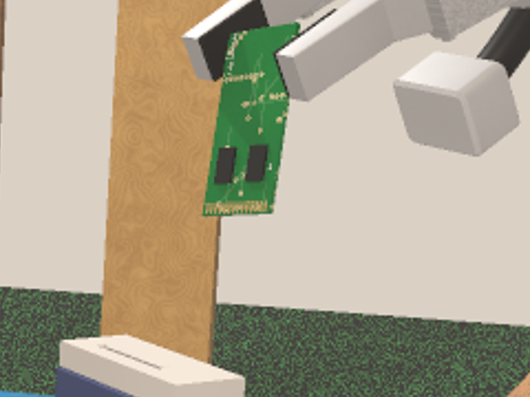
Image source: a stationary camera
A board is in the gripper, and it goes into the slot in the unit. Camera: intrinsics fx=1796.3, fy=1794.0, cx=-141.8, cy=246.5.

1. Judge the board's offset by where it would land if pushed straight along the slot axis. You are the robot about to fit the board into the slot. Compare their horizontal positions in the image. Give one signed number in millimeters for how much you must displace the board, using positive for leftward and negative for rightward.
+28.7 mm
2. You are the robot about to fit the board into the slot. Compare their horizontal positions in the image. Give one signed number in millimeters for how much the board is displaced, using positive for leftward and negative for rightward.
-28.7 mm
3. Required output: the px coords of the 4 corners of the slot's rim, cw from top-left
(98, 345), (106, 344), (167, 367), (159, 368)
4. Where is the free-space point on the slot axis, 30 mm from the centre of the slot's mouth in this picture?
(137, 258)
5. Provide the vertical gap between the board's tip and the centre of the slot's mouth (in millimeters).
40.9
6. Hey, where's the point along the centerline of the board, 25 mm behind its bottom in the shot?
(248, 136)
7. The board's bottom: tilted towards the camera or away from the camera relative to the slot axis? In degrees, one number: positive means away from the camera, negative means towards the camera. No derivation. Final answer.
-18
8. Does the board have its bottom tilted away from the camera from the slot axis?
no
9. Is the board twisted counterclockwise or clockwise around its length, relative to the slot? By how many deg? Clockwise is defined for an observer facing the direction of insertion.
2° counterclockwise
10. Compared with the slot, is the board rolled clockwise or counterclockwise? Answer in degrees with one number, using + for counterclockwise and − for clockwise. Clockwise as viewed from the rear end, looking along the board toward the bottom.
2
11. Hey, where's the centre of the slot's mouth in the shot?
(132, 356)
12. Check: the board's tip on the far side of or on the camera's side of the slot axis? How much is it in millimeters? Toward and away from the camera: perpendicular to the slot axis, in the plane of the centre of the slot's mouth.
Unclear from this view: probably between 23.0 mm to the far side and 36.0 mm to the far side. A closer look or another angle would help.
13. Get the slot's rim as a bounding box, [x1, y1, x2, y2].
[98, 344, 167, 368]
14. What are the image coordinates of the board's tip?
(236, 214)
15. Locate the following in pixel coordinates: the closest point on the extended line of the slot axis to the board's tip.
(139, 222)
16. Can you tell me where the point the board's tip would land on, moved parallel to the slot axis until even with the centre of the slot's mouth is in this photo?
(228, 344)
